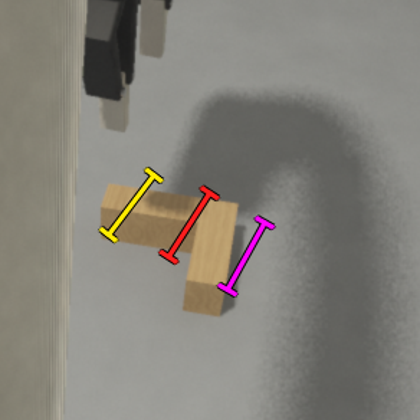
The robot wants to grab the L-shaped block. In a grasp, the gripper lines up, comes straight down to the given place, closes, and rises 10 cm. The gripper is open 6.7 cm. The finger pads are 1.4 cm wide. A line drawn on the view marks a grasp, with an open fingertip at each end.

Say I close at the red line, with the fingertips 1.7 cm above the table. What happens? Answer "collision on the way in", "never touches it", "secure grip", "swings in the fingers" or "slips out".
secure grip
